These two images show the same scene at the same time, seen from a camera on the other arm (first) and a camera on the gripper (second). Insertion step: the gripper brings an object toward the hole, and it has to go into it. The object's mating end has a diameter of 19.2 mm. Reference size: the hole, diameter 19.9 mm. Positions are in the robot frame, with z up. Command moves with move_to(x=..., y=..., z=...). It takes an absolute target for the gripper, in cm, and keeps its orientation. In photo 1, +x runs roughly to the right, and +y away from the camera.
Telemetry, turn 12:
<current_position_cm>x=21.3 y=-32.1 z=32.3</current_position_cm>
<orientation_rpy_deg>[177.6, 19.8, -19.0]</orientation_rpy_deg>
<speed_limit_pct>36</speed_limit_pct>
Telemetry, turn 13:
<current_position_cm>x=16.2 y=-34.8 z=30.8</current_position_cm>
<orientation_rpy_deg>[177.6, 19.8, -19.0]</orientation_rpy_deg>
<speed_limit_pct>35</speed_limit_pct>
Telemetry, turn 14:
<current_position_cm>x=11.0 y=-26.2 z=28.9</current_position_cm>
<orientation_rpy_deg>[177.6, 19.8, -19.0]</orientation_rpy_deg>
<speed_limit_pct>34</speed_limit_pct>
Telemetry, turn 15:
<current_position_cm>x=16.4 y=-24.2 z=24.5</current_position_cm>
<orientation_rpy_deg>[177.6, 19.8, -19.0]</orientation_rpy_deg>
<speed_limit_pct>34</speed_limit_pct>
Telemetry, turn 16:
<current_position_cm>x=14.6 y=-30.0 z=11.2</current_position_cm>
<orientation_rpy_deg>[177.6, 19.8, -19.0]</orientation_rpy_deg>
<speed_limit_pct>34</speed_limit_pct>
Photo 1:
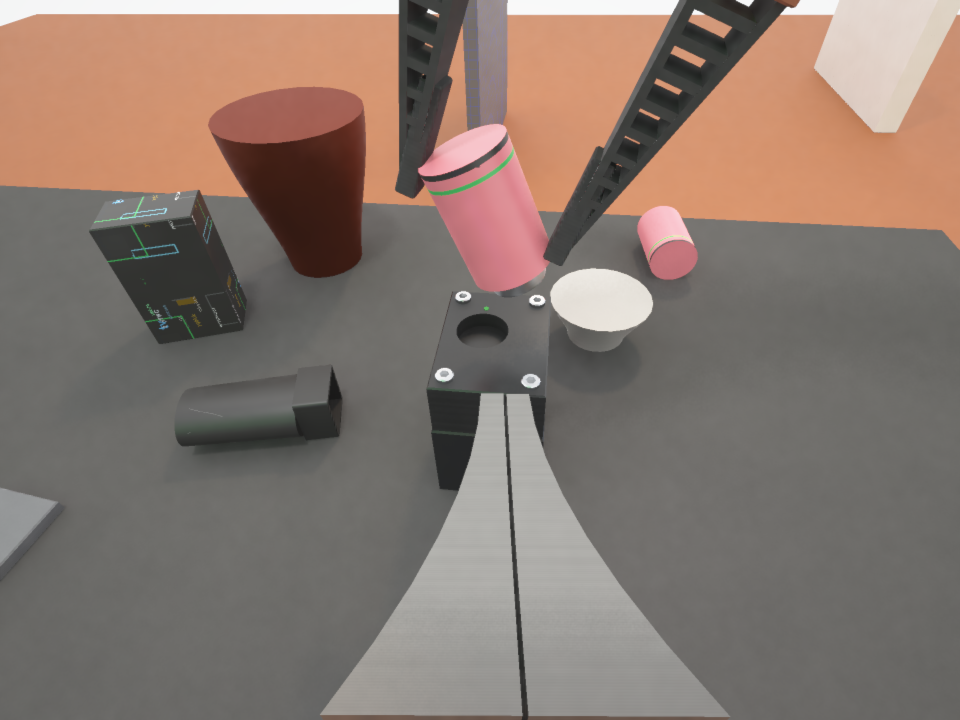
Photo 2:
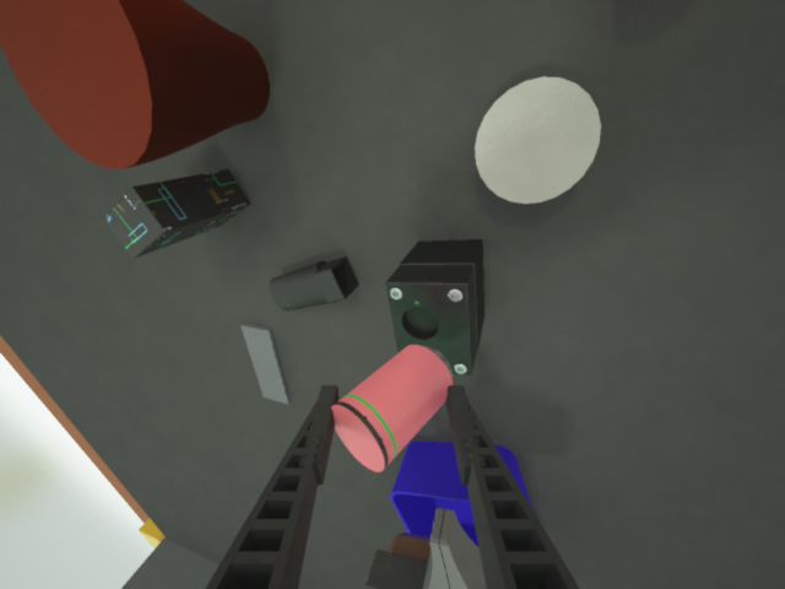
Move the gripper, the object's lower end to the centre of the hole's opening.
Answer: move_to(x=13.3, y=-29.4, z=8.5)
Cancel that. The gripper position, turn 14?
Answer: x=11.0 y=-26.2 z=28.9
